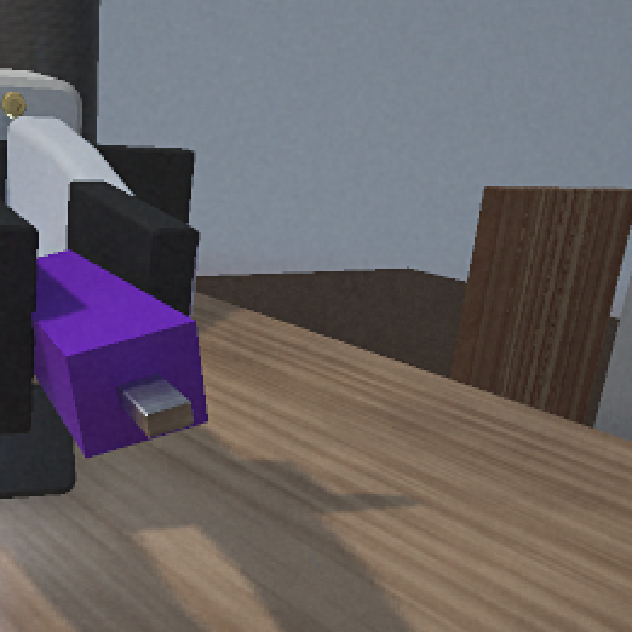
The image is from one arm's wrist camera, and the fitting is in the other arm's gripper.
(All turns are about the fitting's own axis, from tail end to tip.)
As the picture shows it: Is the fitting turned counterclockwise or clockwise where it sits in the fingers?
counterclockwise
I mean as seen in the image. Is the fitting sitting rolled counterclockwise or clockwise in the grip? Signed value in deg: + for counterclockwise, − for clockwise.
14
